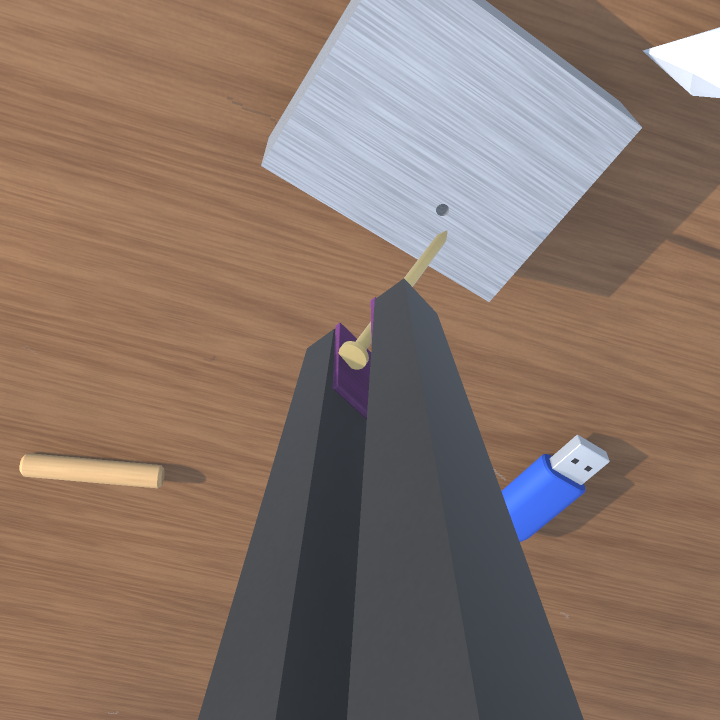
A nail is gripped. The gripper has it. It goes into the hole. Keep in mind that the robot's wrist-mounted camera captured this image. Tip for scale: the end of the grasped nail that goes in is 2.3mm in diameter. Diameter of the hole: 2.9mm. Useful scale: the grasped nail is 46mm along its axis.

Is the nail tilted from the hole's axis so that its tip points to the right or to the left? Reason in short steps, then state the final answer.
Tip at [446, 231]
30 mm back along its center line: [389, 307]
If it were straight, that would be at [462, 306]
The difference has a component of 71.7 px to the left
At about 5.57 px/mm, that's 71.7 / 5.57 = 12.9 mm
Its back end leans asin(12.9 / 30) = 25° that way, so its tip points to the right
Final answer: Right
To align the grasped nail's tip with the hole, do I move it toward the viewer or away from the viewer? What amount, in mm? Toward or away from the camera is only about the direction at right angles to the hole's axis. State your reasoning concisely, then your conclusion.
Tip at [446, 231], hole at [442, 210]
Gap along the axis ≈ 10.2 mm
Pushed straight in, it lands at [442, 210]
Its miss has a component of 0.2 px away from the viewer
Scale that way ≈ 4.17 px/mm
Offset = 0.2 / 4.17 = 0.0 mm
Final answer: 0.0 mm
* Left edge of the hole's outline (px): [436, 211]
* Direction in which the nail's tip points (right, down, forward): [0.43, -0.58, 0.69]
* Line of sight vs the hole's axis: 25°
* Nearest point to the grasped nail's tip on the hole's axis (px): [446, 230]
